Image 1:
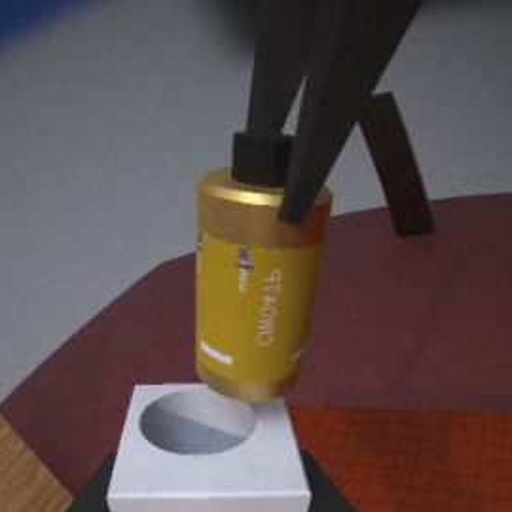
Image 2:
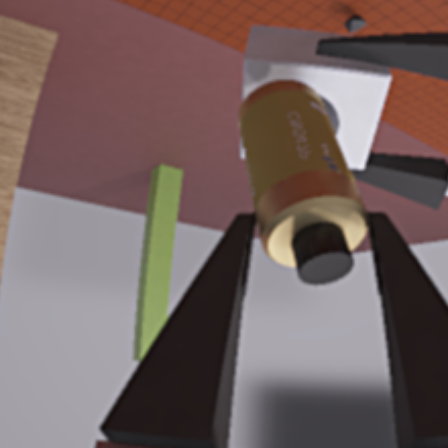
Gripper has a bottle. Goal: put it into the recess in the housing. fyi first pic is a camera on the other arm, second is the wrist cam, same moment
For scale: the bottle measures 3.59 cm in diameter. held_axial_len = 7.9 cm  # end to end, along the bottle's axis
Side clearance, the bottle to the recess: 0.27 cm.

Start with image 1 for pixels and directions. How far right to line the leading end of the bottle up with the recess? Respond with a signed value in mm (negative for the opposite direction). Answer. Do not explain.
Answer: -17
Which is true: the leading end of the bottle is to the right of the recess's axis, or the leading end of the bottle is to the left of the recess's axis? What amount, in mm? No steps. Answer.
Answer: 17 mm right
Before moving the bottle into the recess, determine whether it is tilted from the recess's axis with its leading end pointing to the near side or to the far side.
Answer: far side
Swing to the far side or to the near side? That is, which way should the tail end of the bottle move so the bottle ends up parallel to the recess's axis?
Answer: far side
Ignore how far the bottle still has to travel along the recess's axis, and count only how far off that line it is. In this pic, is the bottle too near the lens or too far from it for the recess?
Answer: Too far
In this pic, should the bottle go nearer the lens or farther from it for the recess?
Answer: Nearer
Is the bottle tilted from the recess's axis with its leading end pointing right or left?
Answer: left
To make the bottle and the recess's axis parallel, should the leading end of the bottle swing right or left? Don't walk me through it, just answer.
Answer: right
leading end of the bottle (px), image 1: [247, 370]
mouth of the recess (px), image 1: [197, 418]
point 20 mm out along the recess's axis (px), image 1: [196, 367]
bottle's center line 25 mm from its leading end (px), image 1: [254, 309]
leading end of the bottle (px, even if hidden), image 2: [280, 112]
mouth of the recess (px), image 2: [295, 124]
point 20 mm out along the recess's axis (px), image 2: [295, 153]
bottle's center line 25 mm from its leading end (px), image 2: [291, 151]
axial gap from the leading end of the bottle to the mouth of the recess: 14 mm
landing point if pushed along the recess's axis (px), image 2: [281, 92]
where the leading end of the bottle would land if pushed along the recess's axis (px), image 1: [246, 405]
